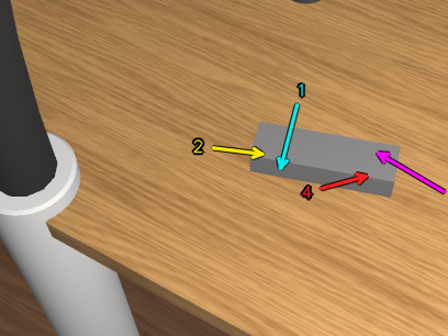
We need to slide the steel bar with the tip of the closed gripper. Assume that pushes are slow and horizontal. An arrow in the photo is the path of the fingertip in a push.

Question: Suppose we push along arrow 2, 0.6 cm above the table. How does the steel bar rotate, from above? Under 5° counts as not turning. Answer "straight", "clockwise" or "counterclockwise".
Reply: straight
